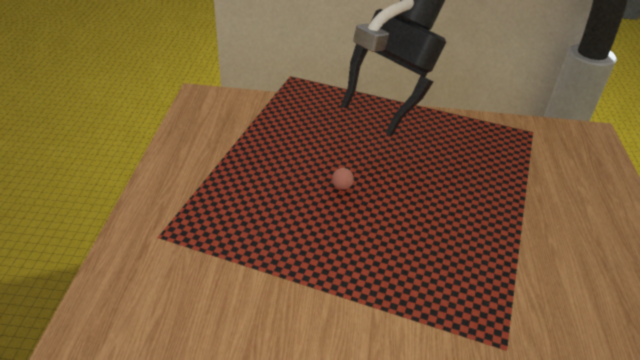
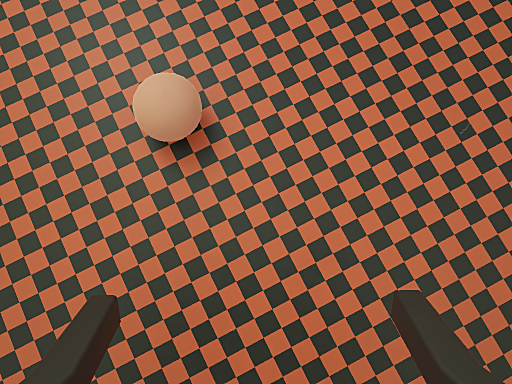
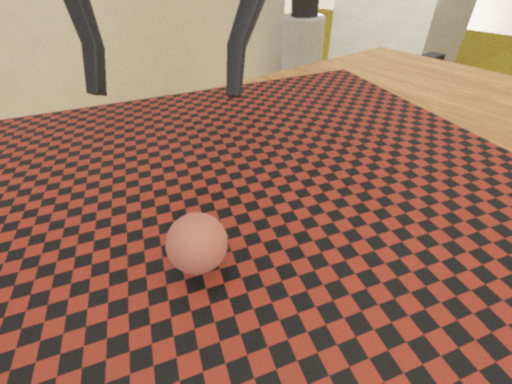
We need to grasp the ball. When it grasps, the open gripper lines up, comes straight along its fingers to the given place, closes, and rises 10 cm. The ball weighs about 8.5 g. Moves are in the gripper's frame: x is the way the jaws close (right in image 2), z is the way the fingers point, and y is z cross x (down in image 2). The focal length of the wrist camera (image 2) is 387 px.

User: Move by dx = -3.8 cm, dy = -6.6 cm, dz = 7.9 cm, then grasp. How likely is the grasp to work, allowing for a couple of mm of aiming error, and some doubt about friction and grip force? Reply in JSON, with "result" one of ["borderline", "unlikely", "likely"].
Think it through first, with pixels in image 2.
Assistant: Open fingertips: (71, 71) and (260, 68)
Their height above the table: 2.2 cm
Way in: clear.
The fingers overlap it by 1.2 cm from their tips.
They meet a corner or a slope.
That's too steep for friction to hold.
Answer: {"result": "unlikely"}

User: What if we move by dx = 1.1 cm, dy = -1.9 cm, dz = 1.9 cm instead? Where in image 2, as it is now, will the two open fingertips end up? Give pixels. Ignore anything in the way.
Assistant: (164, 224) and (412, 220)

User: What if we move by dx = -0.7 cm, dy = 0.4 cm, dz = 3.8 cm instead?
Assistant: (134, 257) and (341, 254)
